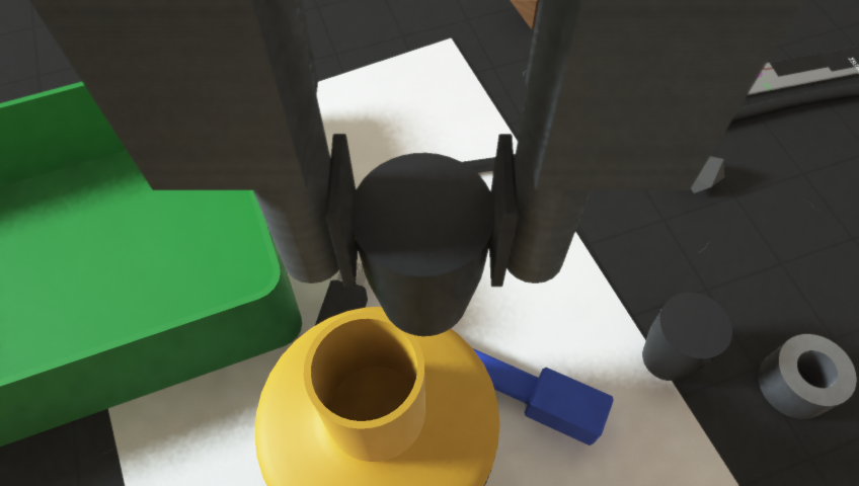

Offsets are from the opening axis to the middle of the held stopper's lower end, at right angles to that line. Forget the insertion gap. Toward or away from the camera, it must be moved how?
Toward the camera
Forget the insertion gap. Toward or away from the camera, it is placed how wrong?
Too far away from the camera
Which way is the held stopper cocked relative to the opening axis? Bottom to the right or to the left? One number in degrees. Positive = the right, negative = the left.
0
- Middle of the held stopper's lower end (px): (424, 295)
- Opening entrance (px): (364, 367)
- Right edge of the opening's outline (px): (416, 360)
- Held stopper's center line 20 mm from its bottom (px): (423, 253)
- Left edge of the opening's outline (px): (310, 375)
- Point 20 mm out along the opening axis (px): (355, 337)
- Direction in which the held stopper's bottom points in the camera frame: [0.00, 0.49, 0.87]
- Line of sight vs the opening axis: 20°
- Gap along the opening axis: 16 mm
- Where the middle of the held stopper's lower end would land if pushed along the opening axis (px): (425, 323)
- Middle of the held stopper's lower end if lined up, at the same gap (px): (357, 343)
